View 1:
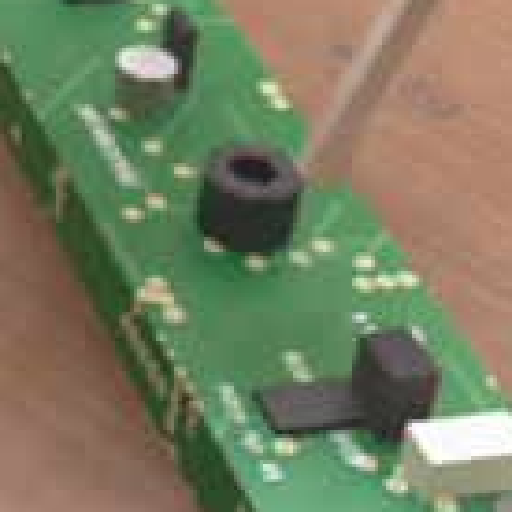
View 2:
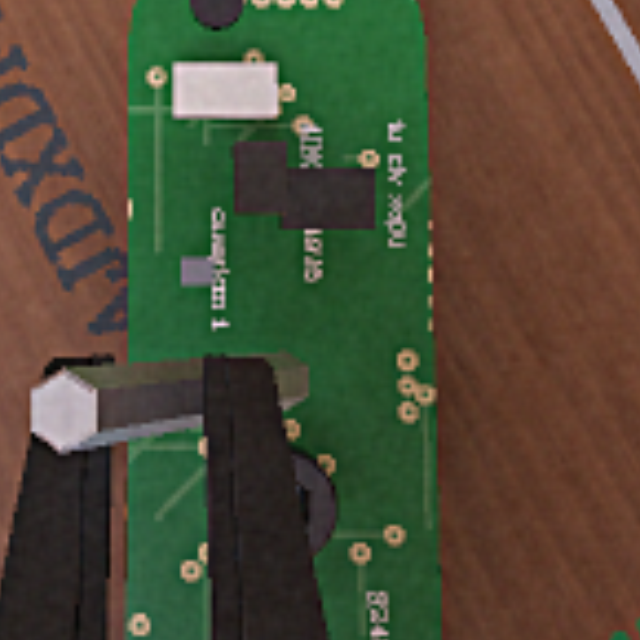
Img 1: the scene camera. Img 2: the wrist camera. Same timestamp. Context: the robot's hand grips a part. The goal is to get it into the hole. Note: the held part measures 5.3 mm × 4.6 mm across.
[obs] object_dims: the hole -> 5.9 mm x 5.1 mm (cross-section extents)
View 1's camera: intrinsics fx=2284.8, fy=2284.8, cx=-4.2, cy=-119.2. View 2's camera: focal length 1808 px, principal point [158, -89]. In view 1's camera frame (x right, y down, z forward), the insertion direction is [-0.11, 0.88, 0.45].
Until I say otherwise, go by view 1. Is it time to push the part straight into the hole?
No. Tilt the part's rear end 17 degrees to the left and 8 degrees nearer to the camera, pivoting on its tip. Shift the part 6.2 mm to the left and 10.8 mm further from the camera. Then guide it straight in.
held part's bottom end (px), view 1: [314, 177]
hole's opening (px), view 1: [254, 168]
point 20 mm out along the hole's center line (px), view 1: [286, 7]
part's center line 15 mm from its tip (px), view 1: [385, 56]
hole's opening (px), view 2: [283, 507]
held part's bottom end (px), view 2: [286, 380]
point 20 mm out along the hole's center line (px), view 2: [298, 538]
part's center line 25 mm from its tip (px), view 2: [209, 390]
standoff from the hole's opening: 7.5 mm
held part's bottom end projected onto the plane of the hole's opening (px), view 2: [281, 375]
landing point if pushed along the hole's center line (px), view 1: [301, 237]

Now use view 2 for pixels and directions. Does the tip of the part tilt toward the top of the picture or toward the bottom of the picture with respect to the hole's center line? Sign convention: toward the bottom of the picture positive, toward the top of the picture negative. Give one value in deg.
+2
